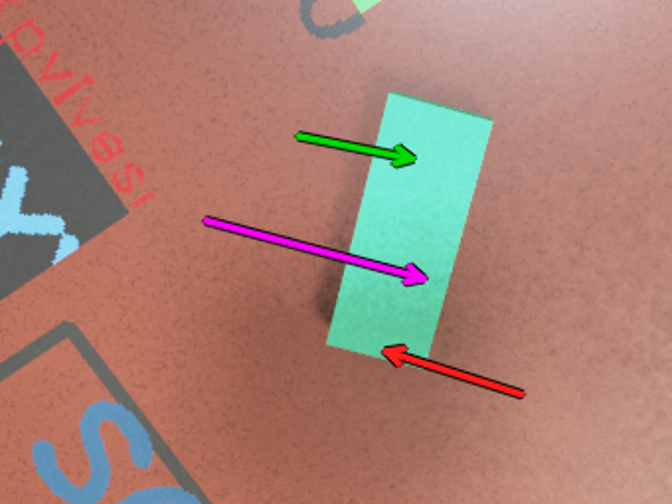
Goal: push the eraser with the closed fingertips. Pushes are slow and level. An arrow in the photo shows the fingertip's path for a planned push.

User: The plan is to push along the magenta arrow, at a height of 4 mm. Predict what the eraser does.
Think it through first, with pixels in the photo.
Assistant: The push goes from (206, 220) to (422, 278).
In the photo, it goes mostly right.
The center of mass is at (408, 231).
The push's line passes below the center of mass.
Pushing right, below the center of mass, turns it counterclockwise.
Answer: It slides, and turns counterclockwise by about 50° (seen from above).
